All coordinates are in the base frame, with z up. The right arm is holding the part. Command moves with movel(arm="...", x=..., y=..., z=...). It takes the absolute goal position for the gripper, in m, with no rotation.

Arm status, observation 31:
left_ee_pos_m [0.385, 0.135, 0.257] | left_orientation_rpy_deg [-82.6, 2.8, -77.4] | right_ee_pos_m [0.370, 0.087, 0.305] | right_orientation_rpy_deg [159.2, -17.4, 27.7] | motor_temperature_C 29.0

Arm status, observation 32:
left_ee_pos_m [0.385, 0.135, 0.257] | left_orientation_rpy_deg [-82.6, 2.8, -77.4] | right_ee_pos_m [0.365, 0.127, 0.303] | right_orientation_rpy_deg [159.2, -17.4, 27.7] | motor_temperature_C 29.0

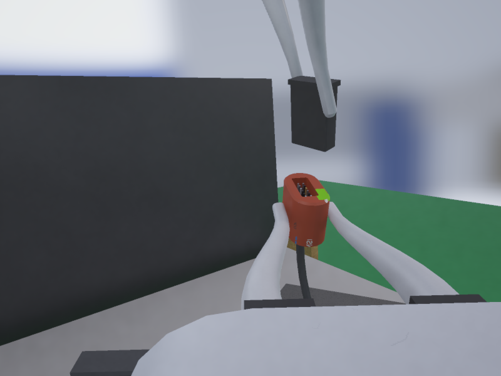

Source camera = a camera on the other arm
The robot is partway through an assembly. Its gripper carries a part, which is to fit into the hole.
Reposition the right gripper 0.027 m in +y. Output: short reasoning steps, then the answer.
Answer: Now at [0.365, 0.127, 0.303]
Move by [0.000, 0.027, 0.000]
x: 0.365 + 0.000 = 0.365
y: 0.127 + 0.027 = 0.154
z: 0.303 + 0.000 = 0.303
Final answer: movel(arm="right", x=0.365, y=0.154, z=0.303)

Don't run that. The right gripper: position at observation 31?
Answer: [0.370, 0.087, 0.305]

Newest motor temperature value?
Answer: 29.0 C
